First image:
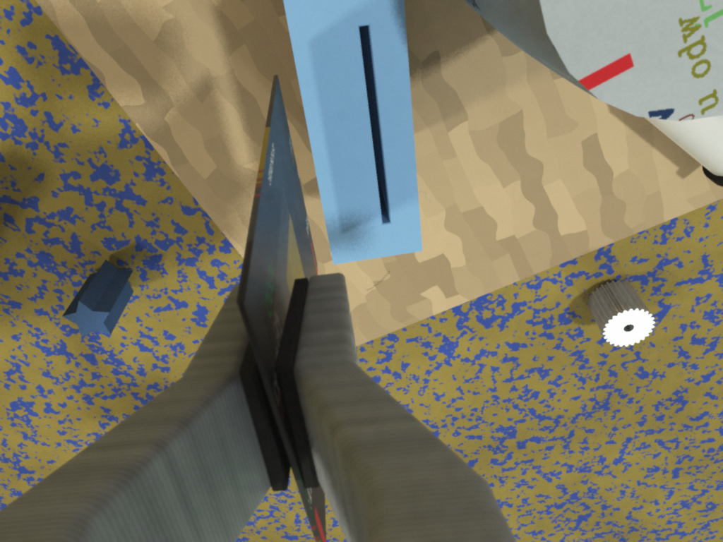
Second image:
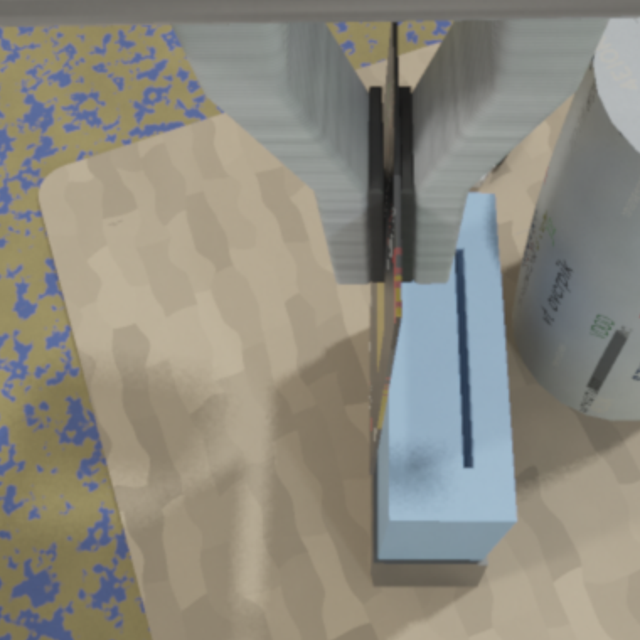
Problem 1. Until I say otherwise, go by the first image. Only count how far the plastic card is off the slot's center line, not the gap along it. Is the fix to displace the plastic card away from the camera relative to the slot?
No

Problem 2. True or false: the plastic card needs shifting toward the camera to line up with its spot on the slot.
True

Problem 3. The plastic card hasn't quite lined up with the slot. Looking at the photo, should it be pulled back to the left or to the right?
It should be pulled back to the right.
